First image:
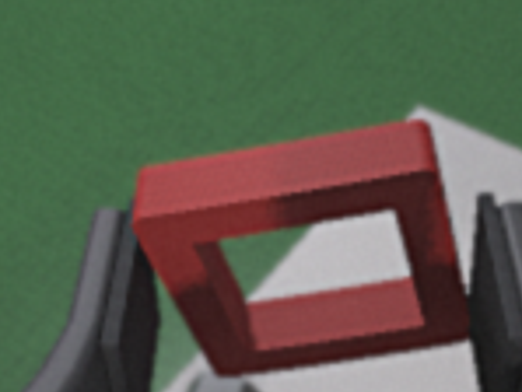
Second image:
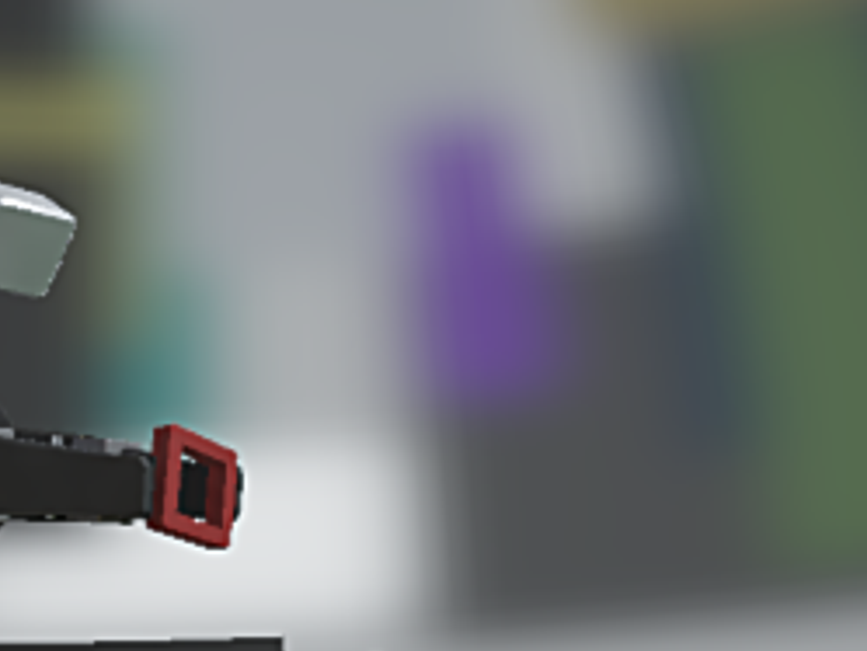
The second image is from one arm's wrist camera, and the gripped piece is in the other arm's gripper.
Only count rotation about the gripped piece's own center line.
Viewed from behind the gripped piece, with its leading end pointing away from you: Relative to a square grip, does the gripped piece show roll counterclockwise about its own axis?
Yes
